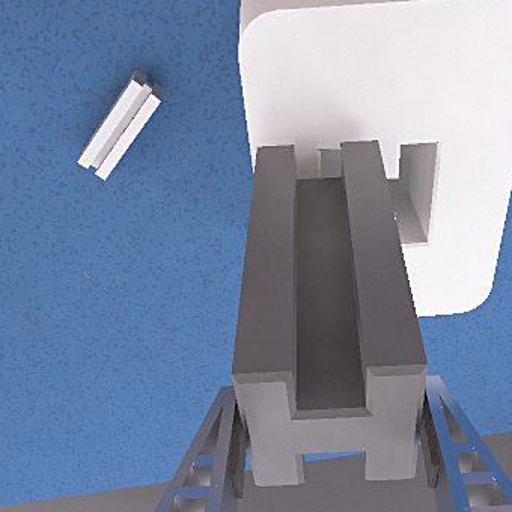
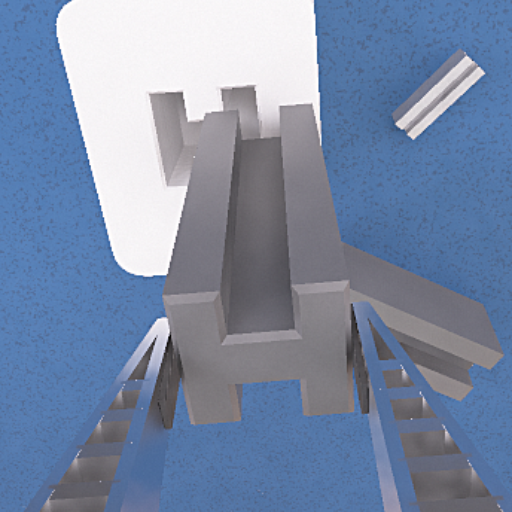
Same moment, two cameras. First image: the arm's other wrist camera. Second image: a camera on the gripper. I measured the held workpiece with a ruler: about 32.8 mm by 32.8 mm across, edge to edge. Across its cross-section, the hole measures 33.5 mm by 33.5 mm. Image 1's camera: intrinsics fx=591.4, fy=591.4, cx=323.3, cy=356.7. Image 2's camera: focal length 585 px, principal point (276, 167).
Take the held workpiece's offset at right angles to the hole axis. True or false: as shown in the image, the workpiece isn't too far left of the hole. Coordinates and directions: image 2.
True
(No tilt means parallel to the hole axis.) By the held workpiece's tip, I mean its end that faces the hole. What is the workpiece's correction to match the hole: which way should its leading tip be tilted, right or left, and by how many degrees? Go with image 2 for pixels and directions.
Right, 3 degrees
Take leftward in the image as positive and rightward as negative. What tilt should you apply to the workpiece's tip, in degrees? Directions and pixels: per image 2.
-3°
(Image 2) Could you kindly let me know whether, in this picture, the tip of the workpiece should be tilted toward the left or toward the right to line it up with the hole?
The tip should be tilted toward the right.
